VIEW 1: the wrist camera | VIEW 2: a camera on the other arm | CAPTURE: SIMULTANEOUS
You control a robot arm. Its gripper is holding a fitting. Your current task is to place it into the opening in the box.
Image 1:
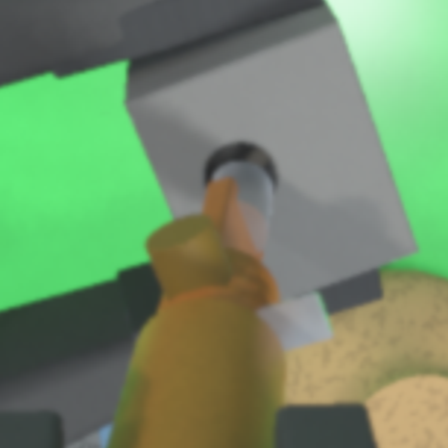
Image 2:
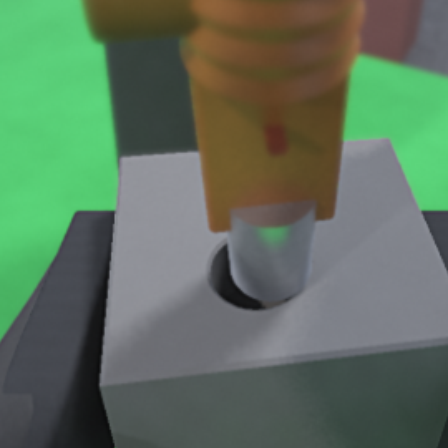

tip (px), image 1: (241, 189)
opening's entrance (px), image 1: (240, 176)
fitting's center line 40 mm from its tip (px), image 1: (208, 371)
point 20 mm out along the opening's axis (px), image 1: (253, 249)
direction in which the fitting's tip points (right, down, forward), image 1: [0.10, -0.37, 0.92]
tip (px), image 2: (271, 265)
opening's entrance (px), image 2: (256, 267)
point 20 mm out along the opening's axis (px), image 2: (258, 95)
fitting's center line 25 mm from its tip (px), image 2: (270, 63)
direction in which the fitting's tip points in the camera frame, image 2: [-0.01, 0.72, 0.69]
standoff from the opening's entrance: 0.7 mm
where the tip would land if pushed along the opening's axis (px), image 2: (270, 269)
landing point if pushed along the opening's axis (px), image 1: (240, 187)

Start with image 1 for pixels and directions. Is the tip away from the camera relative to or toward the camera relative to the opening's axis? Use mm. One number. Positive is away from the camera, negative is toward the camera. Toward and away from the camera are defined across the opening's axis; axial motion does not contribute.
+1.4

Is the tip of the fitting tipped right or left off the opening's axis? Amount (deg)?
right, 8 degrees

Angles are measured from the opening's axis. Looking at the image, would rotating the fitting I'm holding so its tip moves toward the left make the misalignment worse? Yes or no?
No
